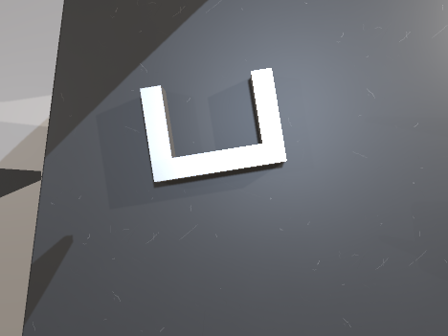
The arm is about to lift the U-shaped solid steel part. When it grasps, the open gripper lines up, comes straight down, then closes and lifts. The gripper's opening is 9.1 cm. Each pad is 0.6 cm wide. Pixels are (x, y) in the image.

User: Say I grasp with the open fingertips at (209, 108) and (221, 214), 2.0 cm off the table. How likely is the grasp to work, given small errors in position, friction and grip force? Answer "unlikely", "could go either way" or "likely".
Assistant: could go either way
